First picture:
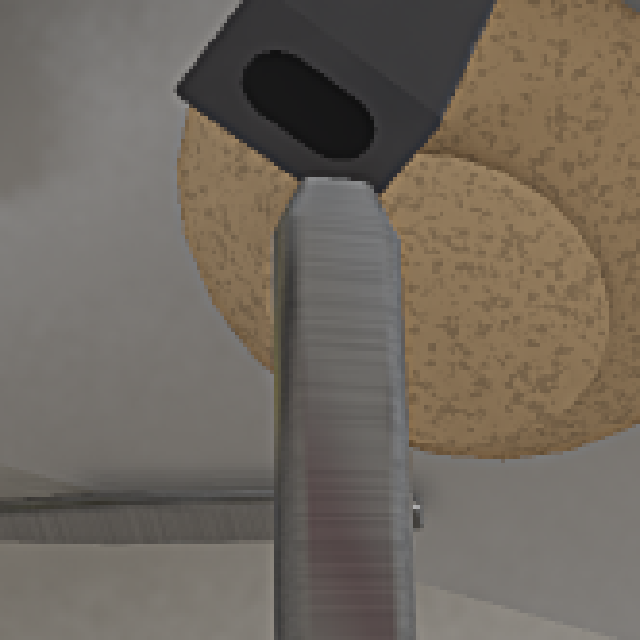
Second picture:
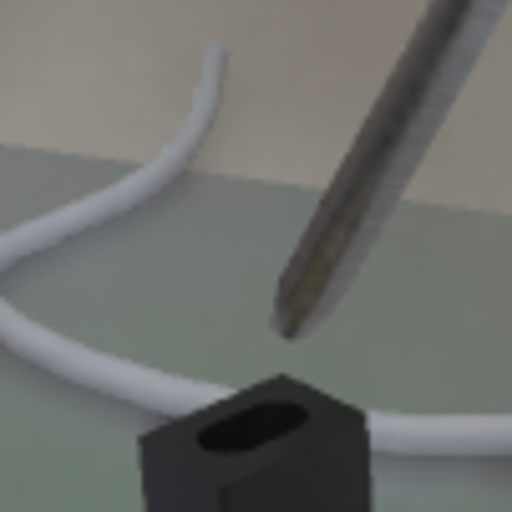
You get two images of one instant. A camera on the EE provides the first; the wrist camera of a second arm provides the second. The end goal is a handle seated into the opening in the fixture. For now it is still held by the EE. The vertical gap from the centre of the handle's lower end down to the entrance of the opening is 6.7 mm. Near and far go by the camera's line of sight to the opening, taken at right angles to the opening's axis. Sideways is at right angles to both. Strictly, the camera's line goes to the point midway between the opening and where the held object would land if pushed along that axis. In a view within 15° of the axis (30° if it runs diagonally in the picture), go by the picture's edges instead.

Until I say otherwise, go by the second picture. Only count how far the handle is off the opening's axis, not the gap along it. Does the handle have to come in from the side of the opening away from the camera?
Yes
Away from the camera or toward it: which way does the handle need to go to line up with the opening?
toward
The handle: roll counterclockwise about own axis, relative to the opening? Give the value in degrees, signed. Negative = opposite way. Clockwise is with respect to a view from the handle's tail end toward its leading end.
19
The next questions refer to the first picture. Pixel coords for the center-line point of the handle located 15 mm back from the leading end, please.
(340, 389)
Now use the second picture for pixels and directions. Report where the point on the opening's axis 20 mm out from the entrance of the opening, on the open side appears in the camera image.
(235, 187)
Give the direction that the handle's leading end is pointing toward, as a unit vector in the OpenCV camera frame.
[-0.46, 0.87, 0.19]
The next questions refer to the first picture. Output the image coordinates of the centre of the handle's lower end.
(335, 188)
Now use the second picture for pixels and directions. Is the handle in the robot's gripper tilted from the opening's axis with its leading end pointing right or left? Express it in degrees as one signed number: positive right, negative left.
-32
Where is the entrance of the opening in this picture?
(253, 427)
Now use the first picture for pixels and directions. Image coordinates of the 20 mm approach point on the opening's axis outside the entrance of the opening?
(219, 250)
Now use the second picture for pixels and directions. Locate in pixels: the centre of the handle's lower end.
(288, 331)
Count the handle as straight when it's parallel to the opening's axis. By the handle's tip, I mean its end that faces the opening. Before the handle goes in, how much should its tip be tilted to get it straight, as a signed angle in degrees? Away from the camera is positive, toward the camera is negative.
+5°
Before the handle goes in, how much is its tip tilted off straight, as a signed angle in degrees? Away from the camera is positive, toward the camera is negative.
-5°
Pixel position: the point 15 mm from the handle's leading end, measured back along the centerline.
(379, 166)
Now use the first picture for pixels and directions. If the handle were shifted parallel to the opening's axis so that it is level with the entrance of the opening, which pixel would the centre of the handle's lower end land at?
(359, 143)
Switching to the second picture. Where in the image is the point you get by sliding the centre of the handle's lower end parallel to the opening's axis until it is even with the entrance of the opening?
(294, 408)
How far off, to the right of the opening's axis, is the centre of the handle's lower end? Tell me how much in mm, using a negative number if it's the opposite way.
3.3
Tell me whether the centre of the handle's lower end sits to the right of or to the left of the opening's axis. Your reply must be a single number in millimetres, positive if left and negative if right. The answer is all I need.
-3.3
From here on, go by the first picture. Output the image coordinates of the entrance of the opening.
(308, 106)
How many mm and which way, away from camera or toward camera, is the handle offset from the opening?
0.6 mm away from the camera.
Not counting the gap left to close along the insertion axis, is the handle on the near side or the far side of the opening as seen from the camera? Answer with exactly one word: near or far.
far
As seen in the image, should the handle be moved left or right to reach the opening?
Left
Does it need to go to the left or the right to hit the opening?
left
